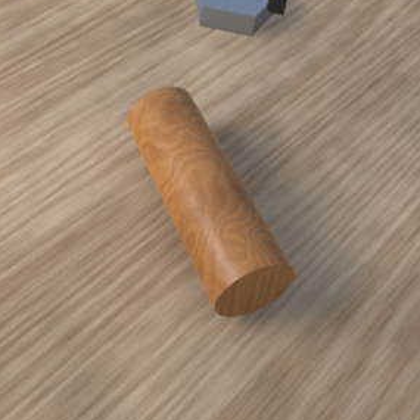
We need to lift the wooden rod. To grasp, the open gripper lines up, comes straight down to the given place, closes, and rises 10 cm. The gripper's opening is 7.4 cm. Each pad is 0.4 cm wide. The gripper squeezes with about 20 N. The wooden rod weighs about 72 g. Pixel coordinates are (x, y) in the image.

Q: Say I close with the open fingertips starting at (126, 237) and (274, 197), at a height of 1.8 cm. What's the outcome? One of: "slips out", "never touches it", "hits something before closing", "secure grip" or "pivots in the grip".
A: secure grip
